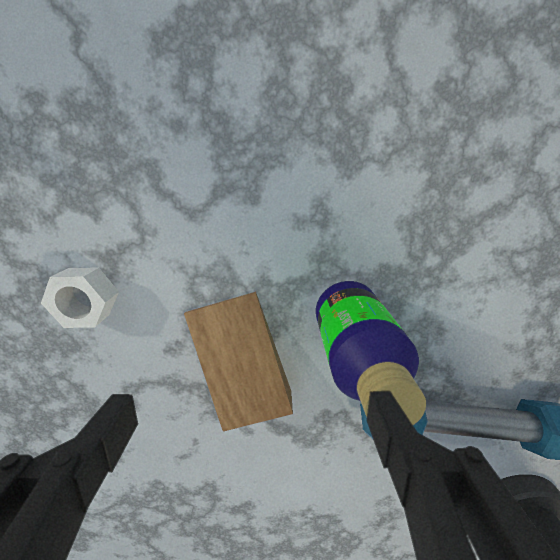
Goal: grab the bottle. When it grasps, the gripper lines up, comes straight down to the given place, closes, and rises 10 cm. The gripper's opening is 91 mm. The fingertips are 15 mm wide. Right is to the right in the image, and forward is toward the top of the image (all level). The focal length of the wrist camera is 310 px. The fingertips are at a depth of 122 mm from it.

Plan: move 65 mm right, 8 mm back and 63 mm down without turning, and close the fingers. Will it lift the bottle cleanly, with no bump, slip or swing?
Yes

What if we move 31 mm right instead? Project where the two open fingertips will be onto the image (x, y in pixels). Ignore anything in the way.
[215, 408] and [446, 405]

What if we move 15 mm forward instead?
[129, 376] and [371, 373]

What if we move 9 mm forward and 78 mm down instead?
[186, 304] and [334, 303]

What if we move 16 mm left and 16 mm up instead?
[67, 444] and [334, 440]

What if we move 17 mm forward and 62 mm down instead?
[178, 303] and [339, 301]

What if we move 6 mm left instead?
[119, 409] and [351, 406]

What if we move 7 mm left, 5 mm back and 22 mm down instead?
[142, 383] and [338, 381]
